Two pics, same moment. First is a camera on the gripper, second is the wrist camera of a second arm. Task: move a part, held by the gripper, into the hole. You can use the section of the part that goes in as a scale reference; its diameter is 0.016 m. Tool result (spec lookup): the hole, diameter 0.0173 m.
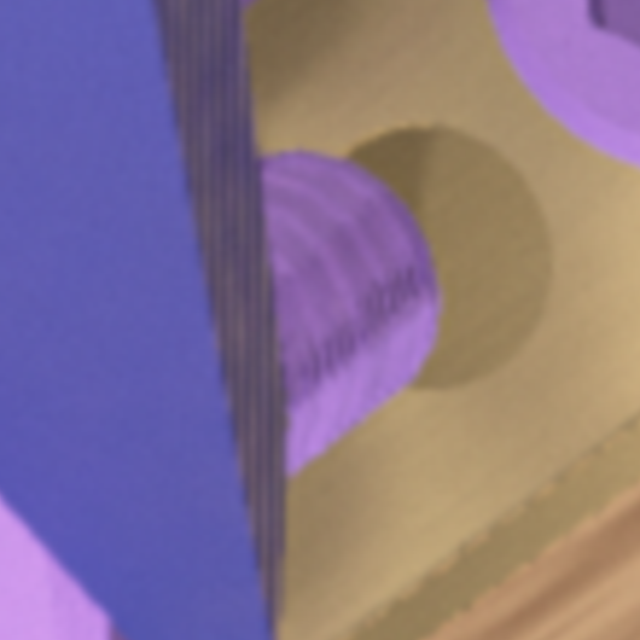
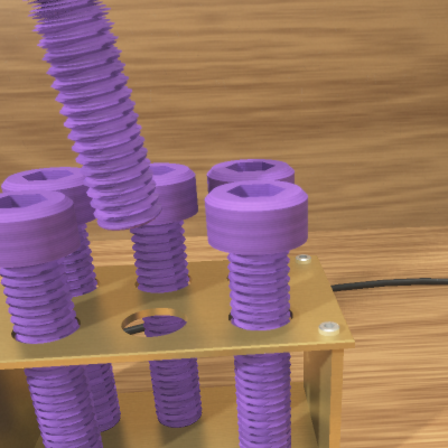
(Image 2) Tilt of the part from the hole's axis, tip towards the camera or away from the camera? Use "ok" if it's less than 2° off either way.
away
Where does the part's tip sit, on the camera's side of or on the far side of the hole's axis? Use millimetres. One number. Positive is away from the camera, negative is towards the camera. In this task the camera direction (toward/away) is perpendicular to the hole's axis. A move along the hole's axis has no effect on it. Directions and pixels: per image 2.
-1
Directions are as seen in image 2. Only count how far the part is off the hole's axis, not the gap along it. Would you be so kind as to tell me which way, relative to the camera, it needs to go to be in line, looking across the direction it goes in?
Away from the camera
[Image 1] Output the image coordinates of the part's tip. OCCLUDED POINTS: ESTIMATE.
(311, 284)
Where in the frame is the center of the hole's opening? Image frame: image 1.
(424, 257)
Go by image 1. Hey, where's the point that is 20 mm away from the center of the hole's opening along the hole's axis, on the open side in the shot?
(358, 247)
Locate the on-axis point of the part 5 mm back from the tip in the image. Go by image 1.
(290, 296)
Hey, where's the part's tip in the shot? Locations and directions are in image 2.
(130, 217)
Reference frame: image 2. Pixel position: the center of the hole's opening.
(154, 321)
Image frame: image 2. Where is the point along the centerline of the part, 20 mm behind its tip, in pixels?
(105, 131)
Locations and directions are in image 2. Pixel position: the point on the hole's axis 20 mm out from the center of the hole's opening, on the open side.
(145, 249)
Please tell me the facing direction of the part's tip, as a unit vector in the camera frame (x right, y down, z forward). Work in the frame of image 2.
[0.14, 0.80, 0.58]
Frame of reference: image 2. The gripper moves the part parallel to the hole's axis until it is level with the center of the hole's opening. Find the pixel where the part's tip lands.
(145, 324)
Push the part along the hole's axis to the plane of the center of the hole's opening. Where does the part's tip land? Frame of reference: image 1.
(410, 294)
